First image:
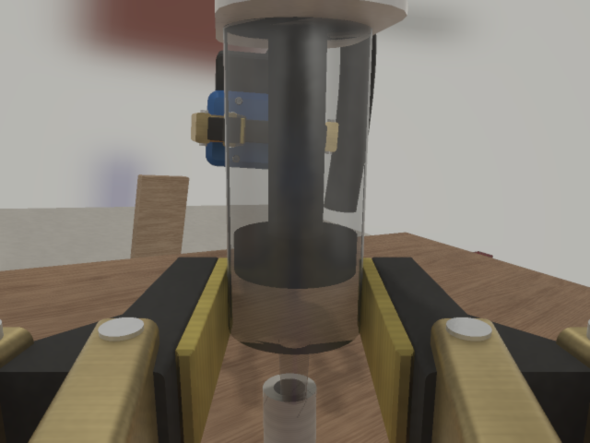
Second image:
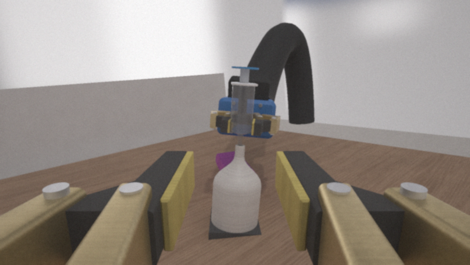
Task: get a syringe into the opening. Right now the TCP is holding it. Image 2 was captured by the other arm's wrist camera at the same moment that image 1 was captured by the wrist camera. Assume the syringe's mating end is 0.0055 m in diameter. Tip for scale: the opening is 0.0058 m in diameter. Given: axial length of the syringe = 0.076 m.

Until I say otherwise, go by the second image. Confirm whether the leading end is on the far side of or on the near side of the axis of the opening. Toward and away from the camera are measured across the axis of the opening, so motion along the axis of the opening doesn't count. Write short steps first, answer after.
The second image: leading end at (239, 144), opening at (240, 145)
The first image: leading end at (293, 397), opening at (289, 387)
Let g be the gap along the axis, d the offset away from the second image's camera, and s the offset to the right in the second image
s ≈ -0.5 mm
In the second image it looks 1.1 mm out along the axis: 0.97 g + 0.25 d = 1.1
In the first image it looks -1.7 mm out along the axis: 0.86 g - 0.51 d - 0.03 s = -1.7
Solving: g = 0.2 mm, d = 3.7 mm
Answer: far side
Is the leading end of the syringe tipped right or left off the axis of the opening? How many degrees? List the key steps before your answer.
Leading end at (239, 144)
50 mm back along its center line: (243, 95)
If it were straight, that would be at (243, 95)
The difference has a component of 0.6 px left
At about 1.02 px/mm, that's 0.6 / 1.02 = 0.6 mm
Its rear end leans asin(0.6 / 50) = 1° that way, so its leading end points right
Answer: 1° right
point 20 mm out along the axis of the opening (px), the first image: (289, 281)
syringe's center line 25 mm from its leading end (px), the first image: (295, 258)
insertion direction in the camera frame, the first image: [0.00, 0.98, 0.22]
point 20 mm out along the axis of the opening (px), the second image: (241, 126)
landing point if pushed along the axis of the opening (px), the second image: (239, 144)
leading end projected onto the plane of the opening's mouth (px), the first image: (293, 398)
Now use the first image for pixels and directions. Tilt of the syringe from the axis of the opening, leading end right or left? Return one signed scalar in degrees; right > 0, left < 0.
-1
